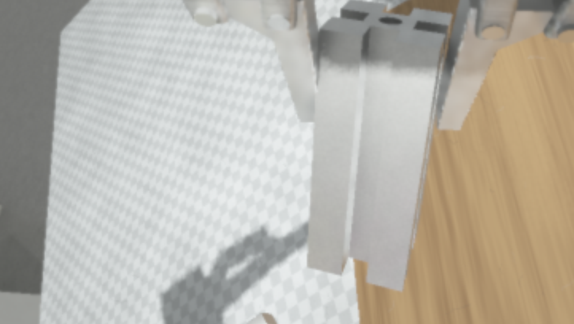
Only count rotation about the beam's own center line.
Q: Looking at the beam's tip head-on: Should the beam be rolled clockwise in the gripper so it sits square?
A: Yes
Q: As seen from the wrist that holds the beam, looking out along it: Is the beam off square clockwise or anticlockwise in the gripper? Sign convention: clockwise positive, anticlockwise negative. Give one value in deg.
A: 11
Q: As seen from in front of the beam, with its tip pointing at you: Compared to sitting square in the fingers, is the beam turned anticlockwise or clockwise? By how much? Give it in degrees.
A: Anticlockwise, 11°
